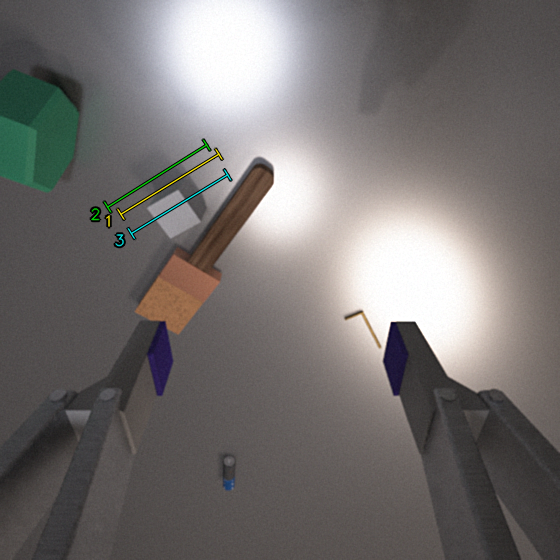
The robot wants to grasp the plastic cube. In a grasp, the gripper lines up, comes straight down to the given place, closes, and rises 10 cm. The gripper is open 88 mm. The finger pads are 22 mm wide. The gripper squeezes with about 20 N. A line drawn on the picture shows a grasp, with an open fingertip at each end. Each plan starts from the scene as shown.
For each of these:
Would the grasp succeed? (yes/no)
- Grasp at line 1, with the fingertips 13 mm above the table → yes
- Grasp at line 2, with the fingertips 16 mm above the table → no
